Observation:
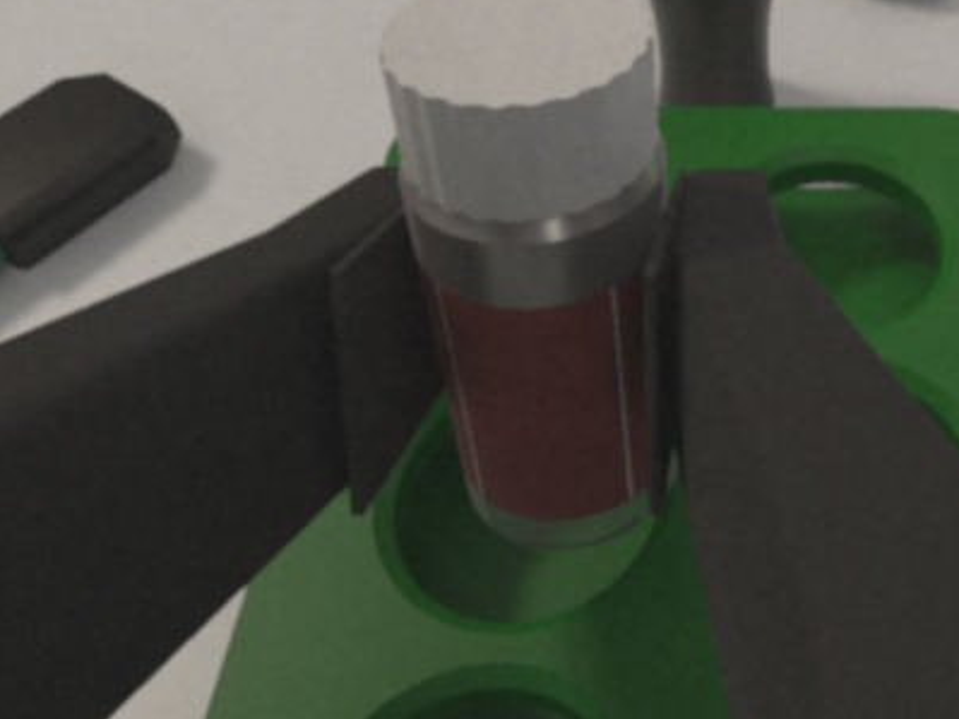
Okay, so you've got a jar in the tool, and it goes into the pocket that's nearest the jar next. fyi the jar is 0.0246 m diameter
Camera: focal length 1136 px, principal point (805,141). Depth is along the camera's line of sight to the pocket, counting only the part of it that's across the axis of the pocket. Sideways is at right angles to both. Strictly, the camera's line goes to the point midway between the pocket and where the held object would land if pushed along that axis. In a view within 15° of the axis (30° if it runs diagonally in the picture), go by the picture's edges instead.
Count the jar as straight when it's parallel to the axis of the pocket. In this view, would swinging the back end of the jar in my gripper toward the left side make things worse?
No
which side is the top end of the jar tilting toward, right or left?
right
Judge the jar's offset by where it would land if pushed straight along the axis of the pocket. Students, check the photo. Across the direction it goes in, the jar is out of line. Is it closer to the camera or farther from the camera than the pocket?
Closer
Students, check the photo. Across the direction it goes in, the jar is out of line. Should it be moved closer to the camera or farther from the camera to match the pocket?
Farther
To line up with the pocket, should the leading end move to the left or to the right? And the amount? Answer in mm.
left, 6.0 mm
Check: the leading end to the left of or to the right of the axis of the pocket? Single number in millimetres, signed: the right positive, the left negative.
6.0
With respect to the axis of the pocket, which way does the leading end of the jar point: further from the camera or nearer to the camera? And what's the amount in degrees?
nearer, 8.2°
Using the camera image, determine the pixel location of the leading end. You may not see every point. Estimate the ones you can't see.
(575,468)
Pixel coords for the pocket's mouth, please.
(526,482)
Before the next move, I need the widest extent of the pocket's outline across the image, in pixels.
281 px
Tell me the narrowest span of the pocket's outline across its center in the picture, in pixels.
234 px
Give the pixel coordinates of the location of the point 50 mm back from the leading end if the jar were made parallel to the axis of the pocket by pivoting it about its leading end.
(505,188)
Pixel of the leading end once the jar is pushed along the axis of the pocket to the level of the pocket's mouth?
(583,501)
